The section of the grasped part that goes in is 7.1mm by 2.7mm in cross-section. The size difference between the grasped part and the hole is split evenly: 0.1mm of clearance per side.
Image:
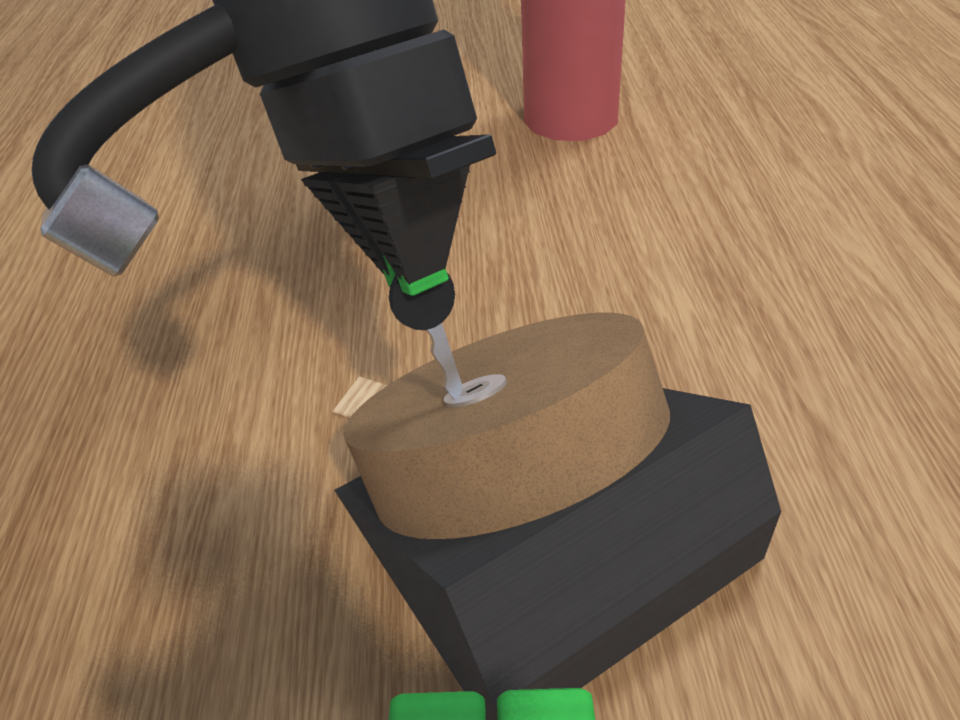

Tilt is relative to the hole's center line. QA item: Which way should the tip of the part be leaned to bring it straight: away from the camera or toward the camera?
The tip should be leaned 7.9° toward the camera.

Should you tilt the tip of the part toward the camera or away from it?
toward

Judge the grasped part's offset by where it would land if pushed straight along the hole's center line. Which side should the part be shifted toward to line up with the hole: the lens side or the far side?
the far side

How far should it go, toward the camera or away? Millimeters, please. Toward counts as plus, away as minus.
-3.0 mm

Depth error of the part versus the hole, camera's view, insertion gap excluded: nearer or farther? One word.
nearer

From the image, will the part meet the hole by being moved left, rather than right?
No

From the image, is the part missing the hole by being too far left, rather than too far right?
Yes

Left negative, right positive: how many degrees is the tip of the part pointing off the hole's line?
-2.9°
